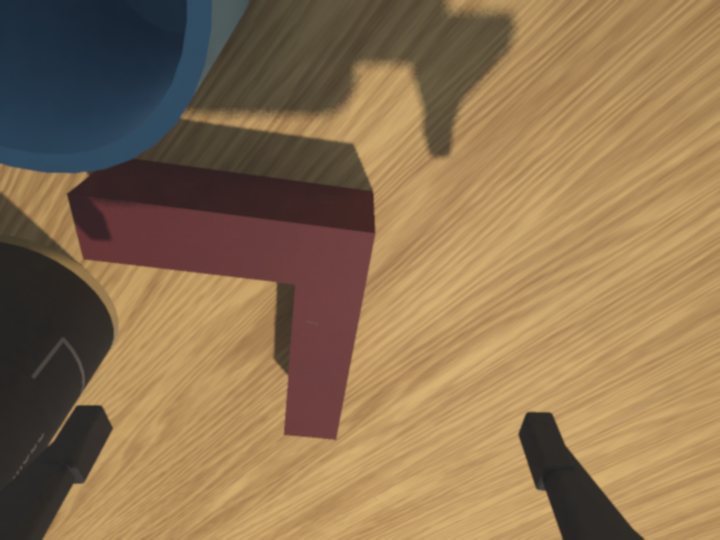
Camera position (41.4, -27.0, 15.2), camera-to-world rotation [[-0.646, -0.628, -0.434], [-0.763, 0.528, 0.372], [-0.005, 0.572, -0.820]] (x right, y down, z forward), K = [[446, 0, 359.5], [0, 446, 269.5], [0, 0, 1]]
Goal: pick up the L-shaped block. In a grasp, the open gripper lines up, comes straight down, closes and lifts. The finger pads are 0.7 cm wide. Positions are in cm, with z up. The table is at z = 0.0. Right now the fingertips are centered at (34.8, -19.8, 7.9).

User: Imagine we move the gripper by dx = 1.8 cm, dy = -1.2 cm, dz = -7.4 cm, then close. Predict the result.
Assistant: A finger hits the L-shaped block on the way in.
